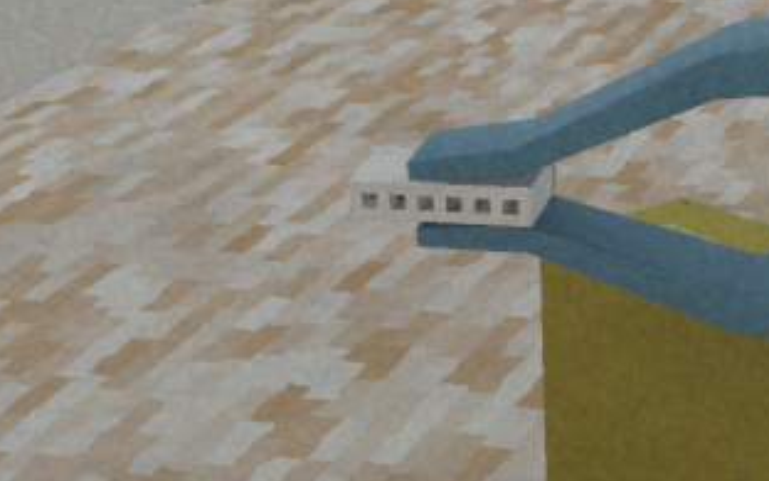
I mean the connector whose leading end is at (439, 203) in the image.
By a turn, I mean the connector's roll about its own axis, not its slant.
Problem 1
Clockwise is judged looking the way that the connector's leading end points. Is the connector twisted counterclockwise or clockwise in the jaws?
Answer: Counterclockwise
